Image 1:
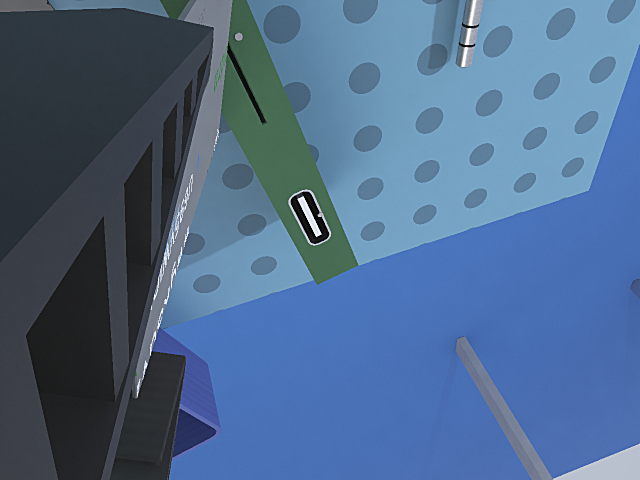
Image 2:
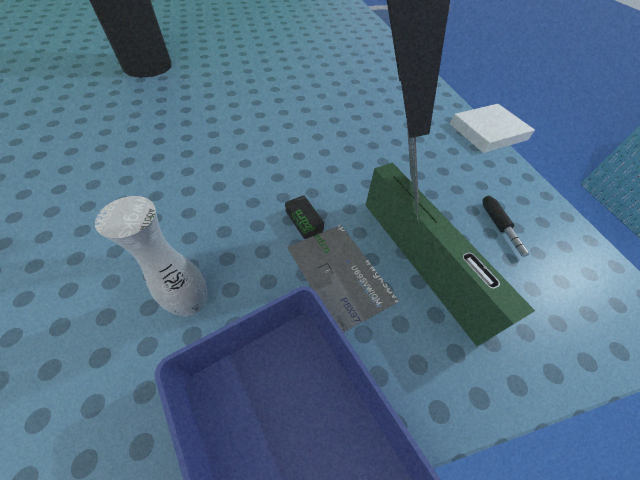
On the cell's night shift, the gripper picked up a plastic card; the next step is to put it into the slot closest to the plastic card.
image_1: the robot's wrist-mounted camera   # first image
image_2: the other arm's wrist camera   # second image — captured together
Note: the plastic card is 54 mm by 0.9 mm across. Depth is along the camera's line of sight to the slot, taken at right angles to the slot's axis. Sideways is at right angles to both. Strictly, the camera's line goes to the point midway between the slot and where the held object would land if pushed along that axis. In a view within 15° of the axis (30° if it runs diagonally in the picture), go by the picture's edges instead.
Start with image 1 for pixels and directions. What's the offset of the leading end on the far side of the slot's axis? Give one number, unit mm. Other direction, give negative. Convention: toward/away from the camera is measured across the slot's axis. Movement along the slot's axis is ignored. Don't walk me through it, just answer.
0.1
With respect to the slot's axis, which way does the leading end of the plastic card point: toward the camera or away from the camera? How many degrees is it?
Away, 9.9°
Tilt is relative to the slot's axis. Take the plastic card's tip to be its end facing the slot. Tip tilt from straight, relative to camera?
9.9° away from the camera.
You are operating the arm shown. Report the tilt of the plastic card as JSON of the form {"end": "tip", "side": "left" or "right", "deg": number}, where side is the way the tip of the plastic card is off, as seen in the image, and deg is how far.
{"end": "tip", "side": "right", "deg": 16.6}
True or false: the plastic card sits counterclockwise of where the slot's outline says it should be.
False.
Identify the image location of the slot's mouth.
x=225, y=42
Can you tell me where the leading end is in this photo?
x=226, y=45
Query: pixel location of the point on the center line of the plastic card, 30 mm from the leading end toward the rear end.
x=205, y=98
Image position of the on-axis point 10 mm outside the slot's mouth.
x=232, y=60
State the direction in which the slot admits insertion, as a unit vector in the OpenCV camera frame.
[-0.31, -0.67, 0.67]
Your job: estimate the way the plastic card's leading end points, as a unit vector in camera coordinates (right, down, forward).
[0.01, -0.65, 0.76]
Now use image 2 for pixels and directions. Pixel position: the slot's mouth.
x=414, y=197
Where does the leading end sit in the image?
x=414, y=196
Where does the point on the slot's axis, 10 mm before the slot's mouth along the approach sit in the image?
x=418, y=188
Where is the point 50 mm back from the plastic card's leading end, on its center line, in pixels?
x=411, y=141
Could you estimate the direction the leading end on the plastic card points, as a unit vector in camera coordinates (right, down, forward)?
[0.29, 0.57, 0.77]
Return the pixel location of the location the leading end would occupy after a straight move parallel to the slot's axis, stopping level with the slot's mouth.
x=414, y=198
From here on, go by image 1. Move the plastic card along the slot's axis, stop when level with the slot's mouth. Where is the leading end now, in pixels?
x=224, y=43
